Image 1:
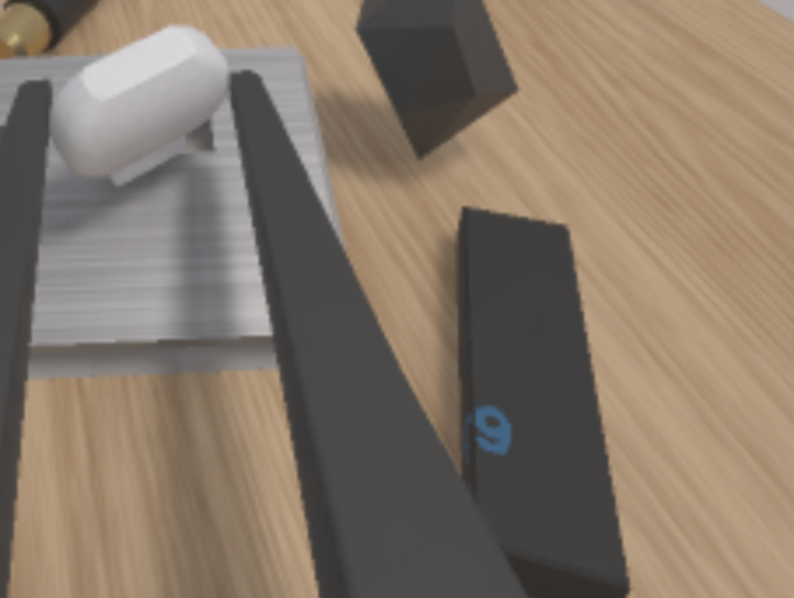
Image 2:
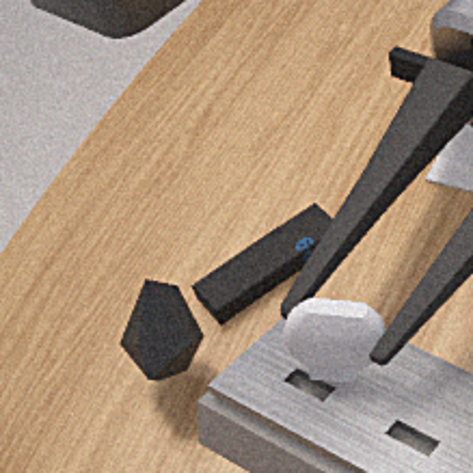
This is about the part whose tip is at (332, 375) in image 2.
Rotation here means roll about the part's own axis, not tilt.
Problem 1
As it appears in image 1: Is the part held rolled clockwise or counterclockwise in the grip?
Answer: counterclockwise
